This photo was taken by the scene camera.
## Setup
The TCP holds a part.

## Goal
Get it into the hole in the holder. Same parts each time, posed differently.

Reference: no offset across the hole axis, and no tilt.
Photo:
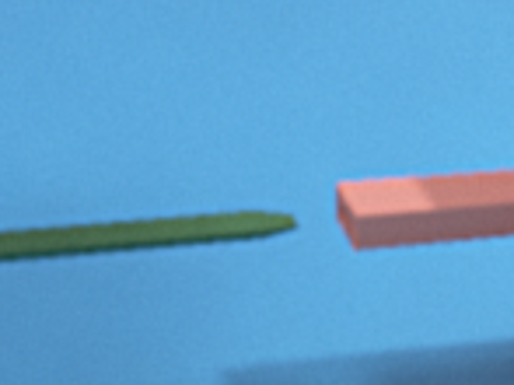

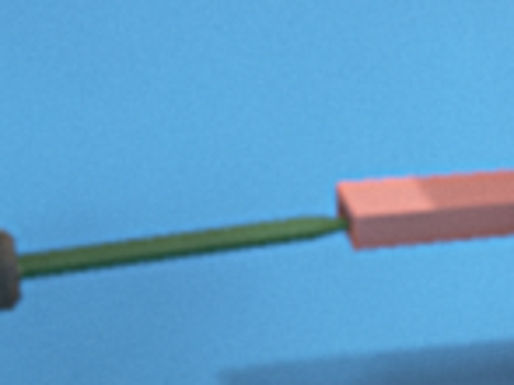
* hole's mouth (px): (344, 216)
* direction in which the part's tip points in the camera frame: [0.94, -0.13, 0.30]

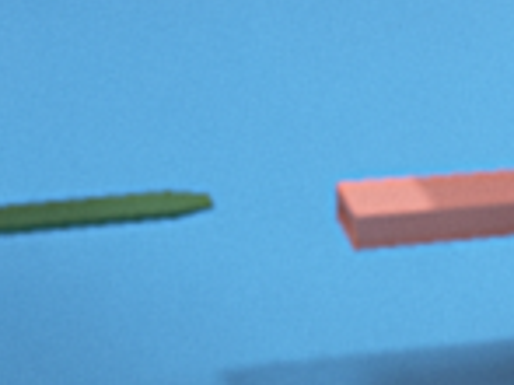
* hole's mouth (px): (344, 216)
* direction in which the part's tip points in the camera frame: [0.93, -0.09, 0.36]

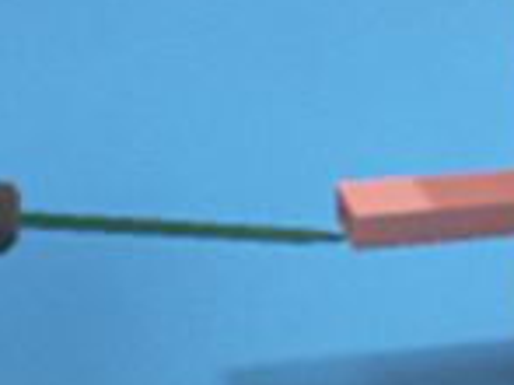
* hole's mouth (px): (344, 216)
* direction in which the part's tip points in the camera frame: [0.92, 0.06, 0.39]

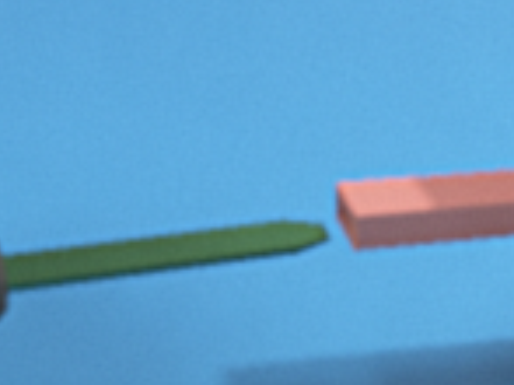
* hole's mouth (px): (344, 216)
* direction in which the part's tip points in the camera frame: [0.90, -0.12, 0.41]
